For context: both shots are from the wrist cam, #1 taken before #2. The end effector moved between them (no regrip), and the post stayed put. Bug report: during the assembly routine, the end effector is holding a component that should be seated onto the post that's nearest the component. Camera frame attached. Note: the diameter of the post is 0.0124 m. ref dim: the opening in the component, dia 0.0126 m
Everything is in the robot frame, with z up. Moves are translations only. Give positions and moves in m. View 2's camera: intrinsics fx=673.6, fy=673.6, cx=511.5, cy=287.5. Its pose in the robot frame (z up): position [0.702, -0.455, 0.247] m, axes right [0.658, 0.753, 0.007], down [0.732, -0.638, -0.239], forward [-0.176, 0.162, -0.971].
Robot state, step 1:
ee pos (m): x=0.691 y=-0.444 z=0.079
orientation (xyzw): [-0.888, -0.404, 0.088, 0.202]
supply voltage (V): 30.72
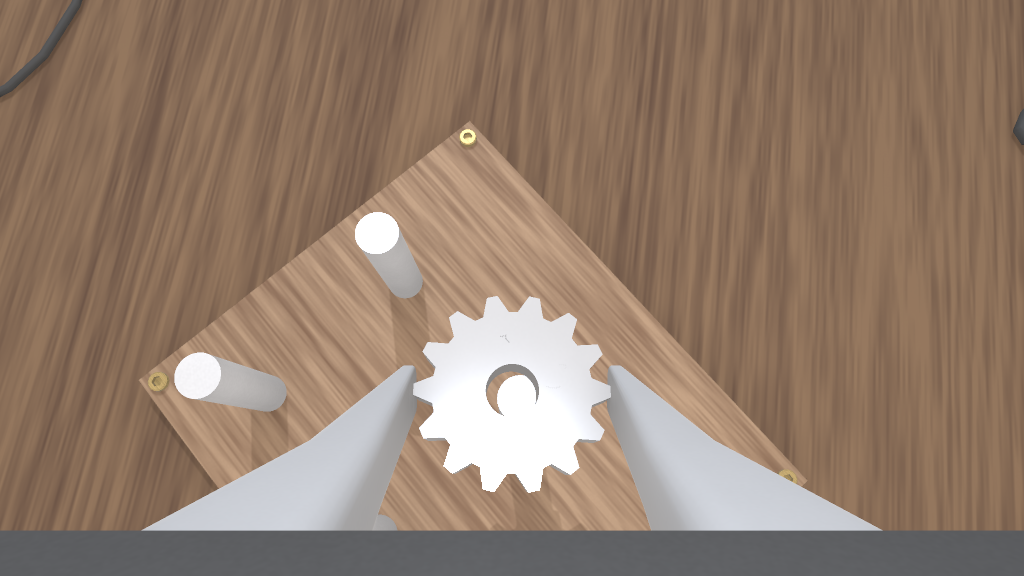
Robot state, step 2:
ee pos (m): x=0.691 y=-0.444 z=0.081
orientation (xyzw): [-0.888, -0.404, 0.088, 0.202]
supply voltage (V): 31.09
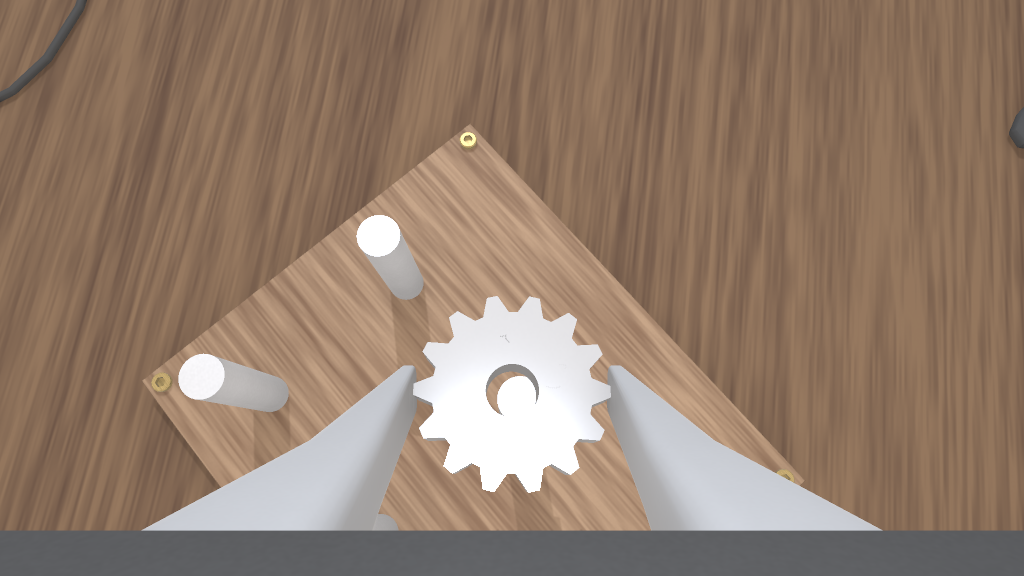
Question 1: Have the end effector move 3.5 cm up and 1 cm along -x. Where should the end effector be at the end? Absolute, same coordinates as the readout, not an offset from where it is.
x=0.681 y=-0.444 z=0.116
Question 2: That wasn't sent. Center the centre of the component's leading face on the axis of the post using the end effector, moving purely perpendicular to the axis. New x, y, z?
x=0.693 y=-0.442 z=0.081
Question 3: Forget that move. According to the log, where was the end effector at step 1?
x=0.691 y=-0.444 z=0.079
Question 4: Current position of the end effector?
x=0.691 y=-0.444 z=0.081
